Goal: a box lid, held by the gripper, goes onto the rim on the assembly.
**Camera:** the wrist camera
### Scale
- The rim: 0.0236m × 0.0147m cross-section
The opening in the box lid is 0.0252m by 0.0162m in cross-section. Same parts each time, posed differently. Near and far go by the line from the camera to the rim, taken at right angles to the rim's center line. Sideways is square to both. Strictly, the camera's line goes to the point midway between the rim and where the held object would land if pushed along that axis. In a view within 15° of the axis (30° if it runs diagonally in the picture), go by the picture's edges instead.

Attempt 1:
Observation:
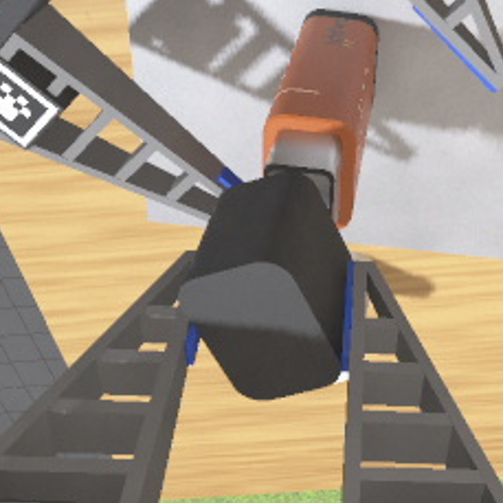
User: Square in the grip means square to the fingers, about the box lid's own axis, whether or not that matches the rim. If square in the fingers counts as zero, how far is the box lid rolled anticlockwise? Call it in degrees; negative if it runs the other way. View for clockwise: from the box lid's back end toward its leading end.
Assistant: 25
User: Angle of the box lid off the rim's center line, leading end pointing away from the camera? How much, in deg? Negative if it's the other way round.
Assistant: 0
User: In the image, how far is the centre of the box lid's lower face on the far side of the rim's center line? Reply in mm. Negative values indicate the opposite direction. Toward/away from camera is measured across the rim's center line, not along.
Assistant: -2.0
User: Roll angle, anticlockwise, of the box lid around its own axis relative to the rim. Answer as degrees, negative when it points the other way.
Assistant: 25
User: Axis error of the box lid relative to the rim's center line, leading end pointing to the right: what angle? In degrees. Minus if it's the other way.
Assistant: 0
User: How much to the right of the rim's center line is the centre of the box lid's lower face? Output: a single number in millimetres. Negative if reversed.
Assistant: -0.4
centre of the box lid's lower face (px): [289, 239]
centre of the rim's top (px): [298, 214]
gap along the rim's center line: 12.4 mm

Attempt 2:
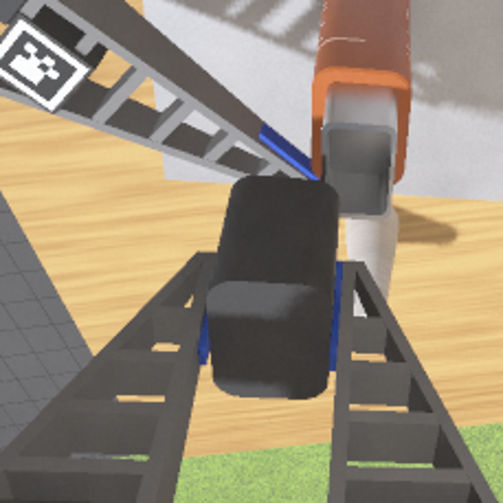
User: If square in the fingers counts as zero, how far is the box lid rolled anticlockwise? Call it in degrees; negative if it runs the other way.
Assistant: 0
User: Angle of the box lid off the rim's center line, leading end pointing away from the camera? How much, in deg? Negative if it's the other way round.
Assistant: -1
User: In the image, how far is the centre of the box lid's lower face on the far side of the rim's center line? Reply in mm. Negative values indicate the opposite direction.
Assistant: 11.4
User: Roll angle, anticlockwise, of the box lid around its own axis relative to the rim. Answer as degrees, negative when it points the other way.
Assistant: -1
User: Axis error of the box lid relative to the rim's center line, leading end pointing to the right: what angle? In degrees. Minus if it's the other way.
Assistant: 0
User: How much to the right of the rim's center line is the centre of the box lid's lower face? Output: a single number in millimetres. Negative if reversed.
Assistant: -13.0
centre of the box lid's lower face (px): [285, 236]
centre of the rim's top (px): [357, 173]
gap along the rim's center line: 8.5 mm

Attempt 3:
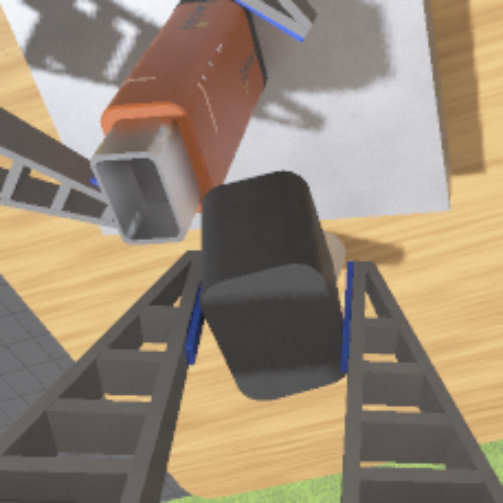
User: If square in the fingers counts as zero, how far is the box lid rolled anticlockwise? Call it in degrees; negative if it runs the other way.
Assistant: 16
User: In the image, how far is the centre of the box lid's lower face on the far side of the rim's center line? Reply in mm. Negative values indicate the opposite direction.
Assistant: -16.9
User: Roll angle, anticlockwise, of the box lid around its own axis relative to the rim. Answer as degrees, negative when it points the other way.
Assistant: 3
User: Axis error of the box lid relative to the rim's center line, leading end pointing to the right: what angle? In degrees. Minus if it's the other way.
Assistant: -12
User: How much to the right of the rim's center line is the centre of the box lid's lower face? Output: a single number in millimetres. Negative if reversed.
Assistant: 27.1
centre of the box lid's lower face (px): [270, 238]
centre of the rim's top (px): [139, 200]
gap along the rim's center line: 16.1 mm

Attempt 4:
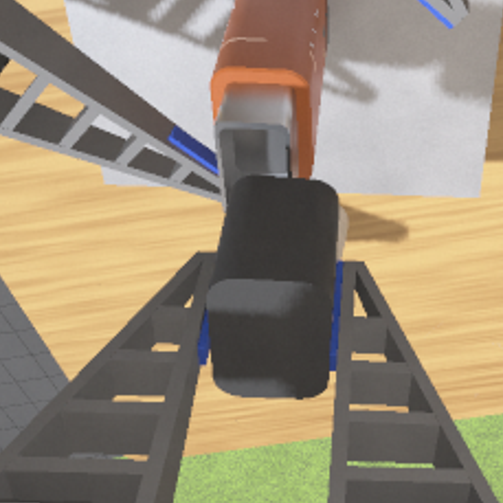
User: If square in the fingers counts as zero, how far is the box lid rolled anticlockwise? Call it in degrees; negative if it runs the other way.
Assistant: 0
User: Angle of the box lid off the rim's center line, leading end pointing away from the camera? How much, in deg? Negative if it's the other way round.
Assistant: 0
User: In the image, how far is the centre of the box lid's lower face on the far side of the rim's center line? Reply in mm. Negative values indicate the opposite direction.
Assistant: 6.4
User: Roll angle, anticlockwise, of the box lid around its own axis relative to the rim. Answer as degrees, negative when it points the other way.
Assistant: -3
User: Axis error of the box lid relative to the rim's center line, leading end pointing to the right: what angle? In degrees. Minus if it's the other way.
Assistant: 0
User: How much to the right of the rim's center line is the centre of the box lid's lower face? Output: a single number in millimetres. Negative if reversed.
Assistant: 8.0
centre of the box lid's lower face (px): [285, 236]
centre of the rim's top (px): [255, 172]
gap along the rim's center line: 11.0 mm

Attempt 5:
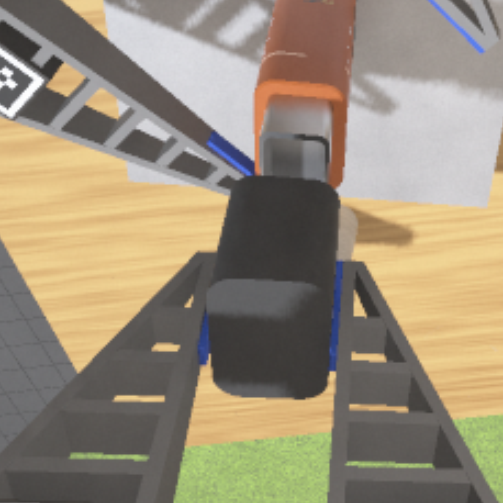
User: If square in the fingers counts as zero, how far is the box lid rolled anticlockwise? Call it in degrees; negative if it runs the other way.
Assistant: 0
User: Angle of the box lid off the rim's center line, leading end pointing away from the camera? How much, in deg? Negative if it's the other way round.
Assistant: 0
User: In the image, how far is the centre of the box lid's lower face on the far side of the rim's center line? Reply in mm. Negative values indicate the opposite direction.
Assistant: 0.0
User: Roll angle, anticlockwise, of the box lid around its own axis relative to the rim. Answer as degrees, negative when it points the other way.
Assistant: 0
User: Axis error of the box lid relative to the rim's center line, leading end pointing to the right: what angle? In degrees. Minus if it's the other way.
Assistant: 0
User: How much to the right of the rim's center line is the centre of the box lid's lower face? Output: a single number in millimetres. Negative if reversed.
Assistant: 0.0
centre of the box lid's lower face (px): [285, 236]
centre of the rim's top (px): [294, 179]
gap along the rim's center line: 19.8 mm

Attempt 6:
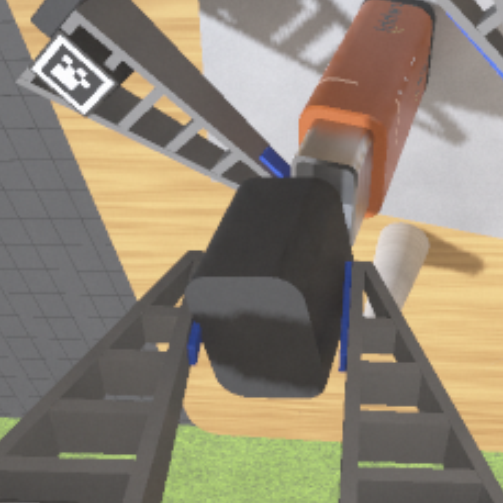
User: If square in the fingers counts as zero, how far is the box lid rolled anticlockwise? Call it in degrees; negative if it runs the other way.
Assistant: 12
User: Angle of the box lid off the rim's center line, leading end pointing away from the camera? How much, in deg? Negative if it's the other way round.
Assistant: 1
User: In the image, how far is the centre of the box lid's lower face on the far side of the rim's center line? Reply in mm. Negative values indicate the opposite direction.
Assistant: -5.1
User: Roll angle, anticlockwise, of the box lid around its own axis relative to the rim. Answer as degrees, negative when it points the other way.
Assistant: 12
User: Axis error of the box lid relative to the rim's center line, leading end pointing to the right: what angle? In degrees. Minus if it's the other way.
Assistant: -2
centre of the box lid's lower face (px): [299, 237]
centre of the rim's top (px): [323, 204]
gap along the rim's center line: 18.9 mm

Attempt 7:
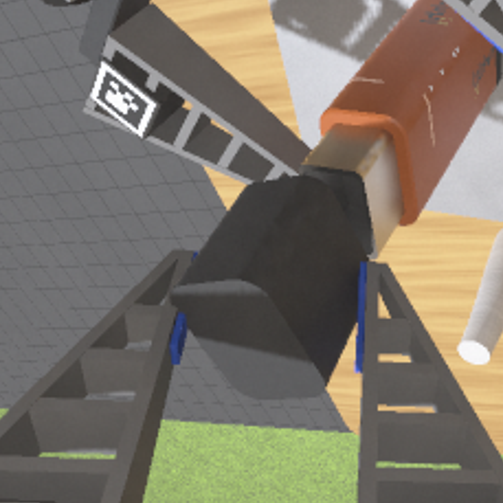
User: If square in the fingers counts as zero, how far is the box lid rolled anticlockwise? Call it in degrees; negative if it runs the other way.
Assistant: 29
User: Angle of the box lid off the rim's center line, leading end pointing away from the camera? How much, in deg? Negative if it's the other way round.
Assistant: 3
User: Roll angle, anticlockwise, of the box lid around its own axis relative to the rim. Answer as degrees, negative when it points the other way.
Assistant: 16
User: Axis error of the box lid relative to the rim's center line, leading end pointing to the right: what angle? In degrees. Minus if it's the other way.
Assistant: -4
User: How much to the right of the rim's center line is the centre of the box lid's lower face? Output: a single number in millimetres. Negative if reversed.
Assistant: -1.9
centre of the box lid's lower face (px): [310, 237]
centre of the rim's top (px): [339, 214]
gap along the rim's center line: 8.8 mm

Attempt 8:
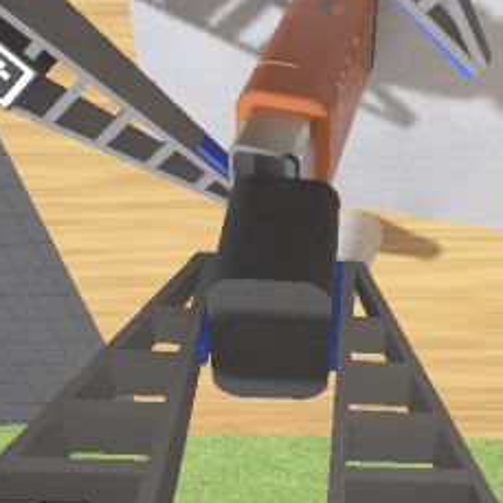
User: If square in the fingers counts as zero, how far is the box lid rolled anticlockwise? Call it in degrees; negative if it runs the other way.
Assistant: 0
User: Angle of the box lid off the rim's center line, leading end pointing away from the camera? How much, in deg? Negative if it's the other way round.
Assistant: 4
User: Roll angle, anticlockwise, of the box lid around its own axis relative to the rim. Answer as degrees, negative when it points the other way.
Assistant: 0
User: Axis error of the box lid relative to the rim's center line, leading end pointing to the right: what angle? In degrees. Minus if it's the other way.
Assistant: -8
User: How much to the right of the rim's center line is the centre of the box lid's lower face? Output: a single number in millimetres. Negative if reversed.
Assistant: 7.1
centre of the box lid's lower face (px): [285, 236]
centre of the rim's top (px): [264, 195]
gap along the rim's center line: 11.9 mm
